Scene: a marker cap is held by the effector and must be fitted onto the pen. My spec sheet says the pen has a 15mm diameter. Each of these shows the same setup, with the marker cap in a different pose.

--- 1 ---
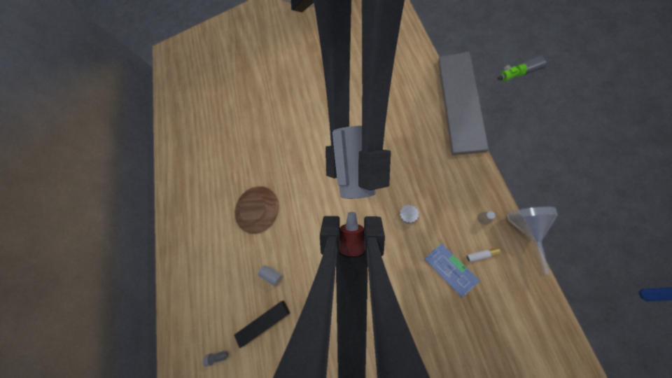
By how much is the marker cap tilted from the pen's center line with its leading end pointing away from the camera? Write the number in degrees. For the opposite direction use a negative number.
-8
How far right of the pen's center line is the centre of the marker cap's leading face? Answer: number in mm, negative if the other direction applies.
3.3
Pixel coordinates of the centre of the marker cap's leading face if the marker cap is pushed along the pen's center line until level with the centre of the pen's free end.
x=357, y=211
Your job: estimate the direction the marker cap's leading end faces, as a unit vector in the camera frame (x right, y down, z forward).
[0.10, 0.99, 0.12]
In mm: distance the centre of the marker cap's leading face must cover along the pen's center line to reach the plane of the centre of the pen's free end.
9.7 mm

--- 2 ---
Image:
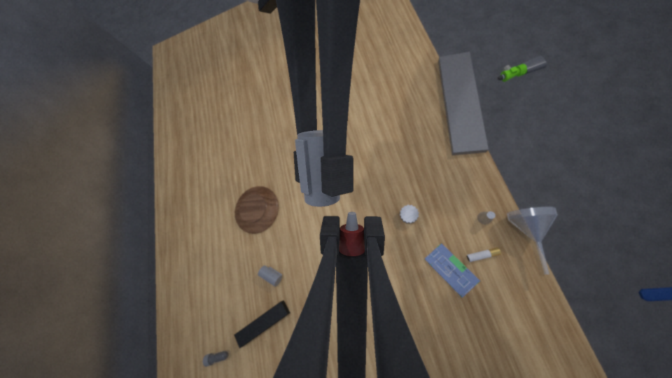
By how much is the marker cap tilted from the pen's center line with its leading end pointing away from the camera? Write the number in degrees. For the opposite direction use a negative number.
7
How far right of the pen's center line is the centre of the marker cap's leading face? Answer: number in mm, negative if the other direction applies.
-16.4
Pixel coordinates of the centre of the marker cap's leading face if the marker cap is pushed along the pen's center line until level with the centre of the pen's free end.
x=322, y=212
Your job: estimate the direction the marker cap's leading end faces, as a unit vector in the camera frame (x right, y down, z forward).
[0.06, 0.93, 0.37]
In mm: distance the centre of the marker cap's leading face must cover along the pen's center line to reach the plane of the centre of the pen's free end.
7.7 mm

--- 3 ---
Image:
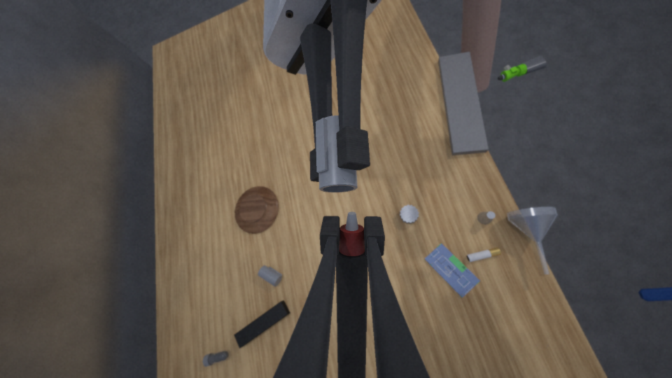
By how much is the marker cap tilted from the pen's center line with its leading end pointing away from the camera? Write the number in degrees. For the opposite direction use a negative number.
-27
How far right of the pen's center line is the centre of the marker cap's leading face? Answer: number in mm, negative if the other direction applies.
-7.2
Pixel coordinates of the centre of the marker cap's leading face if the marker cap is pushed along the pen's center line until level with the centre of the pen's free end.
x=338, y=216
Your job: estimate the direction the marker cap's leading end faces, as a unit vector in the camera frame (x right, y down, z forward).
[0.04, 0.98, -0.21]
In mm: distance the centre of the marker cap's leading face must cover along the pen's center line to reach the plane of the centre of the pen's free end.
15.5 mm

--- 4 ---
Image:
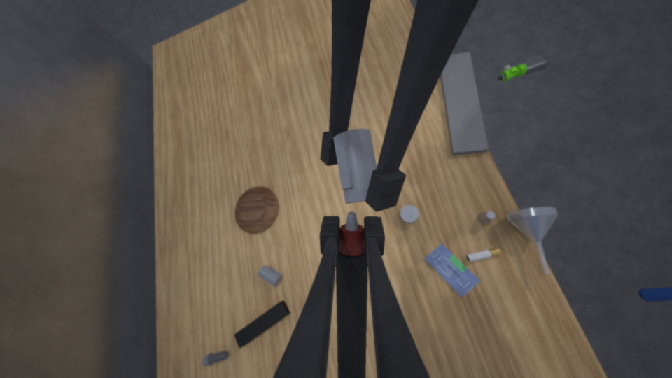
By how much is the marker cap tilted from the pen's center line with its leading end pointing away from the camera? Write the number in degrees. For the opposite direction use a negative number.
-19
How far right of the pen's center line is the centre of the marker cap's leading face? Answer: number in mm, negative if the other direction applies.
6.5
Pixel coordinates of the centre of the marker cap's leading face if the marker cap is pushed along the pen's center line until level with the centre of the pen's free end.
x=363, y=215
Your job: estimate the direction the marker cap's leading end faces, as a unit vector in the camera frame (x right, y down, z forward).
[0.16, 0.98, -0.08]
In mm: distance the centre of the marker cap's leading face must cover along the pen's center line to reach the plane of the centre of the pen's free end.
8.1 mm

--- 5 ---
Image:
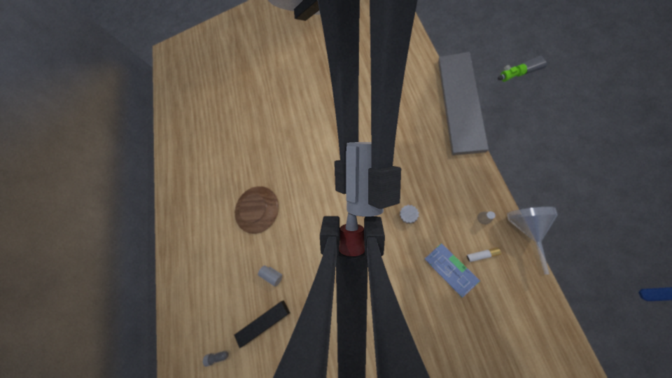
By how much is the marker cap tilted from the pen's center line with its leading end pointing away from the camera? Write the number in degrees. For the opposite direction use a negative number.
-2
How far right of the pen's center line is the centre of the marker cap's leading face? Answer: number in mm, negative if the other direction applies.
7.1
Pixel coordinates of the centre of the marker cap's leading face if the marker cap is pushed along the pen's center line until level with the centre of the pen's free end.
x=364, y=214
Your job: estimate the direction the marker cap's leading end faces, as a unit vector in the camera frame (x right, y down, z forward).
[0.01, 0.97, 0.23]
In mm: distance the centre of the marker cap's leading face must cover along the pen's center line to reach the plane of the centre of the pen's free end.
2.1 mm

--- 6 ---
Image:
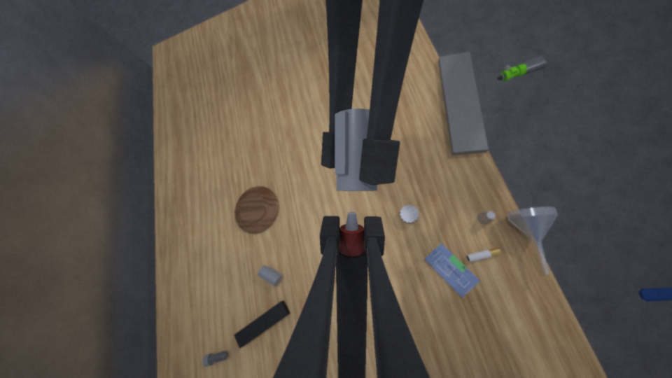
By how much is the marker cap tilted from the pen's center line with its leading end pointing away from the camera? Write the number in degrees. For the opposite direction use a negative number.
-14
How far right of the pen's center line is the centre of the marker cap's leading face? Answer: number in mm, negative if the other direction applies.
2.5
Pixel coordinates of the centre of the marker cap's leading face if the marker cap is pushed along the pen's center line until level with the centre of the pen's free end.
x=356, y=223
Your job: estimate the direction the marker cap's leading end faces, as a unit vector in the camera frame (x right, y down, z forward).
[0.00, 1.00, 0.02]
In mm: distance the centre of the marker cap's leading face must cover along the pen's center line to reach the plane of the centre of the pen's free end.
17.1 mm

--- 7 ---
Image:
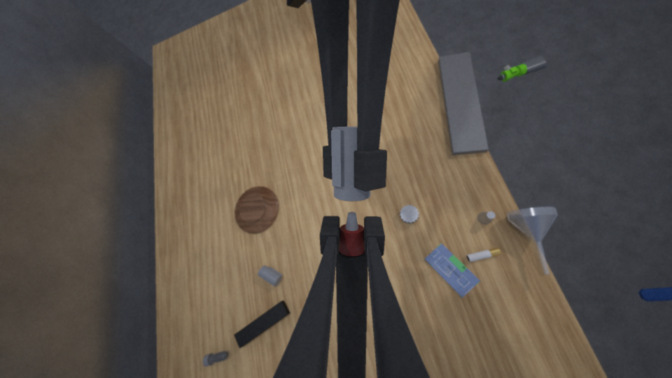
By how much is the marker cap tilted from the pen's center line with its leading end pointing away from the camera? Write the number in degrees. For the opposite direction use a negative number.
0
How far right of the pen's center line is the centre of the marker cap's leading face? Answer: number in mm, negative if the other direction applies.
0.0
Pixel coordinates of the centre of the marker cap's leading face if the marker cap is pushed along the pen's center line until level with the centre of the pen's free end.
x=351, y=213
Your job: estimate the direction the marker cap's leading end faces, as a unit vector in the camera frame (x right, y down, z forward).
[0.02, 0.96, 0.26]
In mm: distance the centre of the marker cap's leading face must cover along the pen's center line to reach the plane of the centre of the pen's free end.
10.2 mm

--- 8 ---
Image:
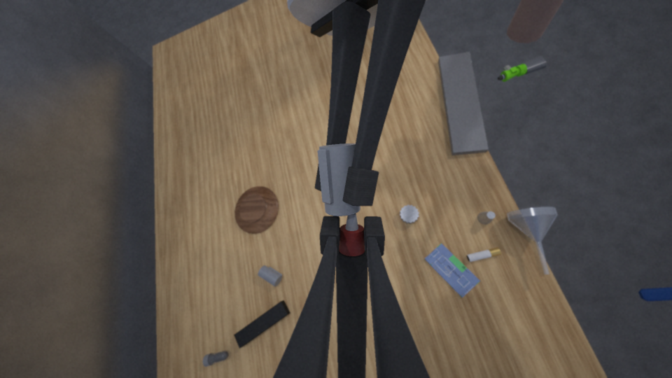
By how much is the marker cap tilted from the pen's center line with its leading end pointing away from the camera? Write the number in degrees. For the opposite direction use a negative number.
-2
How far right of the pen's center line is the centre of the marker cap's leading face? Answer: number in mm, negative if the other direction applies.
-5.2
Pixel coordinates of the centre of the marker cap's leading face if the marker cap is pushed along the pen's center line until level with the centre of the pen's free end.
x=342, y=211
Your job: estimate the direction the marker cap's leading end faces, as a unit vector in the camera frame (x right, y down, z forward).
[0.08, 0.97, 0.23]
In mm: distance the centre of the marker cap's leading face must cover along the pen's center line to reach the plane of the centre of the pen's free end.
0.9 mm
